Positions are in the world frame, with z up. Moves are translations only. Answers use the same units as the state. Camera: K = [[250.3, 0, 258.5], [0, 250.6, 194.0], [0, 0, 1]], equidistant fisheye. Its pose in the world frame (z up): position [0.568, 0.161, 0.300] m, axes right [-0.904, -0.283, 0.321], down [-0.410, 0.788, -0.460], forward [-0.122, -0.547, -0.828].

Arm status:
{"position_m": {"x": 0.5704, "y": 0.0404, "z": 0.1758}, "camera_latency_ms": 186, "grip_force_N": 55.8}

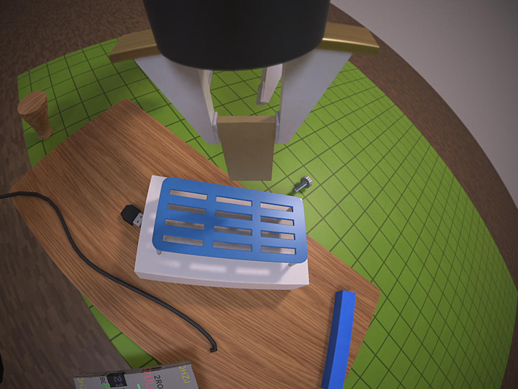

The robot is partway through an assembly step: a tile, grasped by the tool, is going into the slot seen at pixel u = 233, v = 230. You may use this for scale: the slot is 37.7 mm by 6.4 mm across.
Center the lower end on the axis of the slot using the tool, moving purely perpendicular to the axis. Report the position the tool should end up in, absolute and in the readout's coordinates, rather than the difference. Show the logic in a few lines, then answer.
Now at {"x": 0.5704, "y": 0.0404, "z": 0.1758}
Move by {"x": -0.0066, "y": 0.0347, "z": 0.0000}
x: 0.5704 - 0.0066 = 0.5638
y: 0.0404 + 0.0347 = 0.0751
z: 0.1758 + 0.0000 = 0.1758
=> {"x": 0.5638, "y": 0.0751, "z": 0.1758}
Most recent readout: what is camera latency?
186 ms
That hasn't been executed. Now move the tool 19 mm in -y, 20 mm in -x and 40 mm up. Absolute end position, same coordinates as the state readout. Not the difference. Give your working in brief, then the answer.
Now at {"x": 0.5704, "y": 0.0404, "z": 0.1758}
Move by {"x": -0.0200, "y": -0.0190, "z": 0.0400}
x: 0.5704 - 0.0200 = 0.5504
y: 0.0404 - 0.0190 = 0.0214
z: 0.1758 + 0.0400 = 0.2158
=> {"x": 0.5504, "y": 0.0214, "z": 0.2158}
